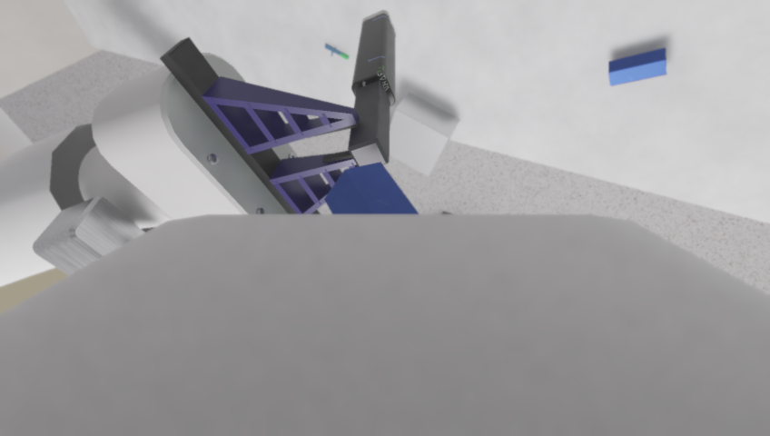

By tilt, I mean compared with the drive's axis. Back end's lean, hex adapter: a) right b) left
a
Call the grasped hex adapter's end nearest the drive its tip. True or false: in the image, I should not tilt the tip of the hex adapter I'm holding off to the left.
True
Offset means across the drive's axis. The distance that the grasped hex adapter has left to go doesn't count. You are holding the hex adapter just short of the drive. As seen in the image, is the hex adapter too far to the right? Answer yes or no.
No
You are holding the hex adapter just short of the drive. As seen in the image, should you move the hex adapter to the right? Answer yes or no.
Yes
